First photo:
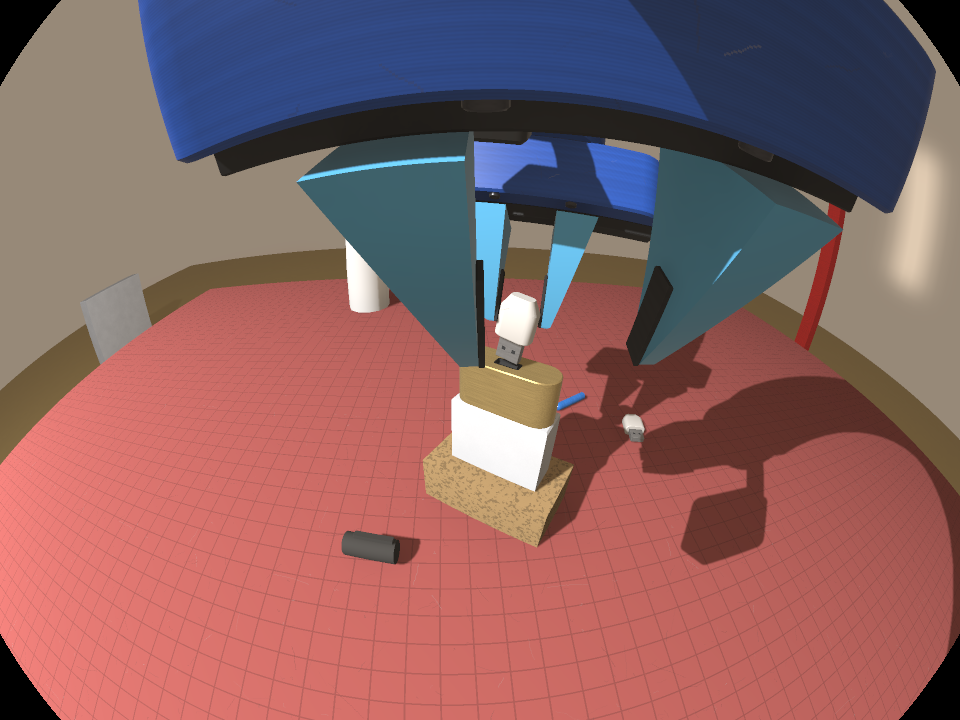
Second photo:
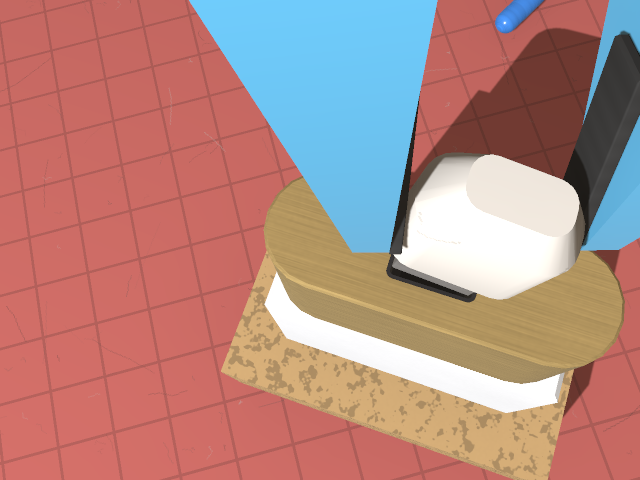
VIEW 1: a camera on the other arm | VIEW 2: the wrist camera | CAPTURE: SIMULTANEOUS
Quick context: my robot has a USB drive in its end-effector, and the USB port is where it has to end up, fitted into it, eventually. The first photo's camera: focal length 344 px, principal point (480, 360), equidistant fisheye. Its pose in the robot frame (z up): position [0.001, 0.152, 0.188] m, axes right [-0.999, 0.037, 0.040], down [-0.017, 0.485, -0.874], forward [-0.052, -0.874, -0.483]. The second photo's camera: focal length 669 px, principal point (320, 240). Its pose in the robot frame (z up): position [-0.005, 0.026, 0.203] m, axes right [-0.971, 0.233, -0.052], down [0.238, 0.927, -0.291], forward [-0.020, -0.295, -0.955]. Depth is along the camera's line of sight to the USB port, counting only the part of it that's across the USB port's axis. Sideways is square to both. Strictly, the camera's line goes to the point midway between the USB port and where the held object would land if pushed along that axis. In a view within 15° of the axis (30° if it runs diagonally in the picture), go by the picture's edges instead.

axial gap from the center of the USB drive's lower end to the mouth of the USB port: 3.4 mm
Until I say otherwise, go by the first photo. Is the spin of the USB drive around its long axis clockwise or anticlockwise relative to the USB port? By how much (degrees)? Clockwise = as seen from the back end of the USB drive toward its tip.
1 deg clockwise
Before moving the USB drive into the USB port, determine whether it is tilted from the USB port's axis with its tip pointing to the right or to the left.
left
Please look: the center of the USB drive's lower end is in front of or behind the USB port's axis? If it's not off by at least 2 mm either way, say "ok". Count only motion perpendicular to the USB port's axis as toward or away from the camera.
ok
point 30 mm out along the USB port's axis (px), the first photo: (513, 306)
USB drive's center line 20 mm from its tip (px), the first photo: (517, 322)
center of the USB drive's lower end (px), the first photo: (507, 358)
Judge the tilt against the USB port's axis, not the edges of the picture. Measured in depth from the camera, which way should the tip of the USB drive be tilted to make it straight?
Toward the camera
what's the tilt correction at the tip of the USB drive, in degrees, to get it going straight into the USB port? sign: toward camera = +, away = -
+3°
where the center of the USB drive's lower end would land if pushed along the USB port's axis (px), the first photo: (507, 364)
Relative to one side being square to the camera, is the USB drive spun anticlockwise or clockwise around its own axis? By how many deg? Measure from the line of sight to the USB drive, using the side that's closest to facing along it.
20 deg clockwise
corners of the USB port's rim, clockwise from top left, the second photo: (399, 242), (480, 267), (470, 299), (388, 273)
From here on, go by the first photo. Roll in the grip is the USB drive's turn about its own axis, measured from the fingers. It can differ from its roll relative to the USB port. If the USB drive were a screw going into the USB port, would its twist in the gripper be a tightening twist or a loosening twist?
It would be a tightening twist of 20 degrees.
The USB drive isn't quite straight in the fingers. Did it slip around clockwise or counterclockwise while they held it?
It slipped around clockwise, 20 degrees.
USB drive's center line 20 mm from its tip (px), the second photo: (479, 230)
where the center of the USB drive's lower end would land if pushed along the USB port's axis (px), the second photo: (432, 273)
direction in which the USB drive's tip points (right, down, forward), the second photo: [-0.10, 0.26, 0.96]
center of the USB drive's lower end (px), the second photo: (434, 267)
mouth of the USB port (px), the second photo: (434, 270)
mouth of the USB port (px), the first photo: (508, 363)
